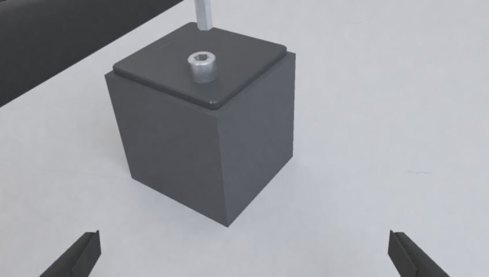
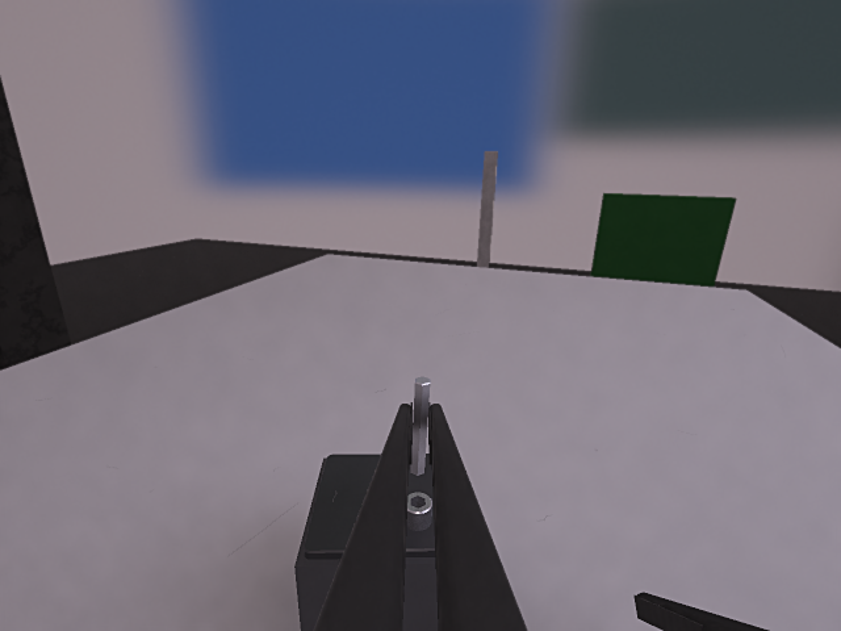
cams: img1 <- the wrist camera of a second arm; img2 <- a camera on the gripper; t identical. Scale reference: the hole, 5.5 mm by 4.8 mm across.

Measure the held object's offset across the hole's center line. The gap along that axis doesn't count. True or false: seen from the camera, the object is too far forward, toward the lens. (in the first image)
False

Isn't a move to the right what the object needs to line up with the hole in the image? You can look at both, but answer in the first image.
No

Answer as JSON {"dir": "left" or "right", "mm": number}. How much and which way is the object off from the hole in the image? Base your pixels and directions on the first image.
{"dir": "right", "mm": 2}

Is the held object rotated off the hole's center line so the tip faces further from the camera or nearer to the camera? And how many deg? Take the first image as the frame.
further, 2.9°
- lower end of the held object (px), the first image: [205, 28]
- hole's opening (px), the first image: [201, 57]
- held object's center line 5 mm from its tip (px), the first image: [203, 13]
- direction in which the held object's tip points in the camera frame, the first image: [0.05, 0.76, 0.65]
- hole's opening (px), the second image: [418, 501]
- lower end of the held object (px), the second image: [417, 470]
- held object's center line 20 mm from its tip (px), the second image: [420, 418]
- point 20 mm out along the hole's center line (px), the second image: [419, 449]
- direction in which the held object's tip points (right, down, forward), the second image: [-0.05, 0.93, 0.37]
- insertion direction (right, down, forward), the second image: [-0.02, 0.95, 0.32]
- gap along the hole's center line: 9 mm
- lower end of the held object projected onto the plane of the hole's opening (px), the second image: [416, 493]
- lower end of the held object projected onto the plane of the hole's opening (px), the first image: [207, 52]

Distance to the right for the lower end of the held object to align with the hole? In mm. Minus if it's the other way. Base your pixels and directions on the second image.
0
